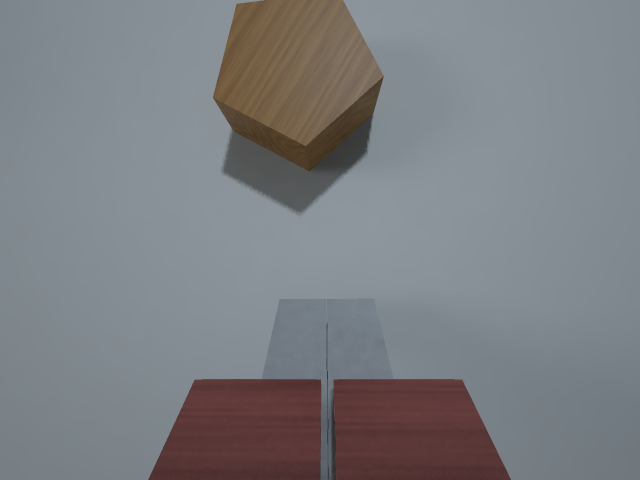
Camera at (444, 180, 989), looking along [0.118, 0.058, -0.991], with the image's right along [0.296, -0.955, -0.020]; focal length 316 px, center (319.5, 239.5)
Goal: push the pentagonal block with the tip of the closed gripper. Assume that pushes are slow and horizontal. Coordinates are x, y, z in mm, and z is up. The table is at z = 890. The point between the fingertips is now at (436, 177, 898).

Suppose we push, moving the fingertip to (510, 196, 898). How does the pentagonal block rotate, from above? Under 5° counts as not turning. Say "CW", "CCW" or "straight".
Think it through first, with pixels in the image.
The push goes from (326, 312) to (339, 65).
In the image, it goes mostly up.
The center of mass is at (298, 83).
The push's line passes right of the center of mass.
Pushing up, right of the center of mass, turns it counterclockwise.
Answer: CCW
